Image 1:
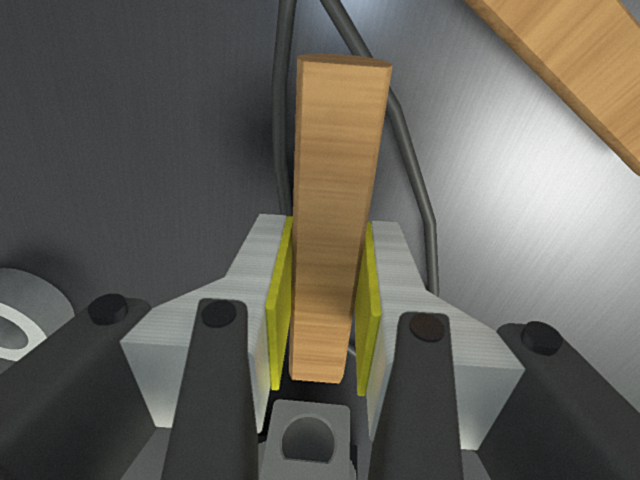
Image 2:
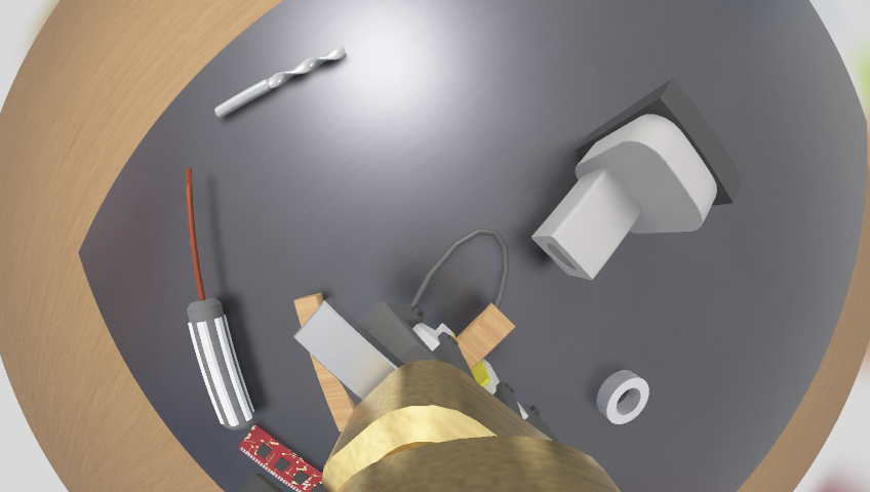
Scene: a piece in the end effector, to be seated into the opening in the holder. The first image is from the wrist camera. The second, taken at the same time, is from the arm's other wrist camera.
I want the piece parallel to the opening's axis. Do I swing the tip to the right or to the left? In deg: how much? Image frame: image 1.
1.4° right
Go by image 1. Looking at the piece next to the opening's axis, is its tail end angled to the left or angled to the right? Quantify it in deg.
1.4° right
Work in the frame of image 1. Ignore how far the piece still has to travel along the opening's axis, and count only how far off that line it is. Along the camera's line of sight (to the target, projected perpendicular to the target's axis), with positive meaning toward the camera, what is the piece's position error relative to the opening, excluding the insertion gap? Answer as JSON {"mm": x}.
{"mm": -2.6}
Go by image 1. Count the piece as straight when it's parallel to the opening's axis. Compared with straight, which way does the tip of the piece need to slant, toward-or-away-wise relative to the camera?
Away from the camera
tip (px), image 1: [316, 367]
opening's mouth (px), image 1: [308, 441]
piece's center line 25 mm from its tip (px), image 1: [323, 295]
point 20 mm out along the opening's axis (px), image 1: [309, 405]
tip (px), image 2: [503, 314]
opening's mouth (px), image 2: [560, 257]
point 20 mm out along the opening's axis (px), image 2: [529, 293]
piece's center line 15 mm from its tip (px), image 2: [477, 340]
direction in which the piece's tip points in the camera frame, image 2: [0.70, -0.72, -0.03]
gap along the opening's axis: 33.3 mm
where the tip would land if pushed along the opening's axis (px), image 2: [556, 255]
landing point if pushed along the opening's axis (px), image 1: [313, 432]
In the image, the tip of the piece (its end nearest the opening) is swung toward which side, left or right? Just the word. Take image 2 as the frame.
right
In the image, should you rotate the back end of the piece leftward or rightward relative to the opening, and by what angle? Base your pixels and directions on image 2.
Rightward, 2.0°
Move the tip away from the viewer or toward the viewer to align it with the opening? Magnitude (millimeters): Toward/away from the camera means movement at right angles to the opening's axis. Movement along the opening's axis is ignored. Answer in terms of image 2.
2.2 mm toward
